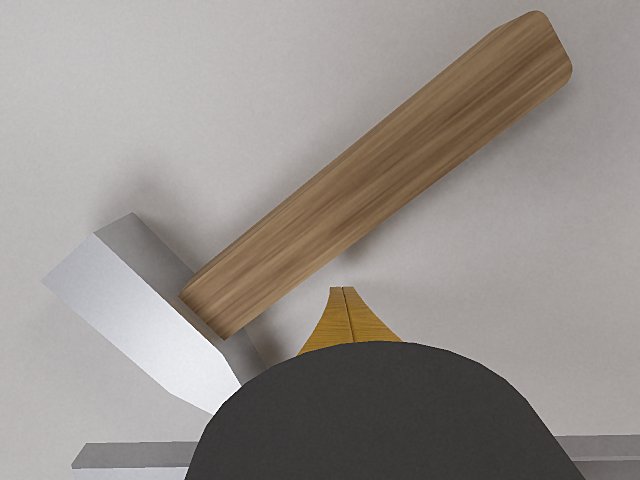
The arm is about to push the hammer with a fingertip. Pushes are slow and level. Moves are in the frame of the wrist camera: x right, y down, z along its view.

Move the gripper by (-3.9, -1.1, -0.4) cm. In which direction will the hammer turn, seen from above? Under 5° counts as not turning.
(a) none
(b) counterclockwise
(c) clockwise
b

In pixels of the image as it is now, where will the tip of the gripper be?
(249, 267)

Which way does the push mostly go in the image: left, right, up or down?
left
